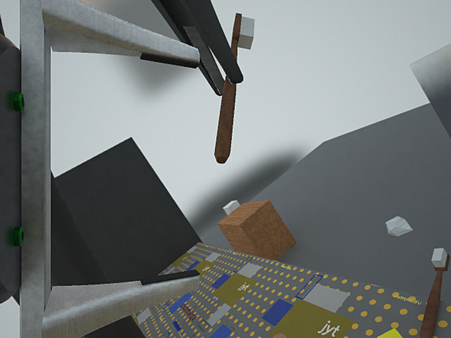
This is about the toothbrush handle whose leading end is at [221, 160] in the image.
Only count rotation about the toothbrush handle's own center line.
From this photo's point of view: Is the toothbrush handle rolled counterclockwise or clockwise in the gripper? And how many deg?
29° counterclockwise

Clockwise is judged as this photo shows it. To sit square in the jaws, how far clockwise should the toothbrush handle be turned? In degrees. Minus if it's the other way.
29
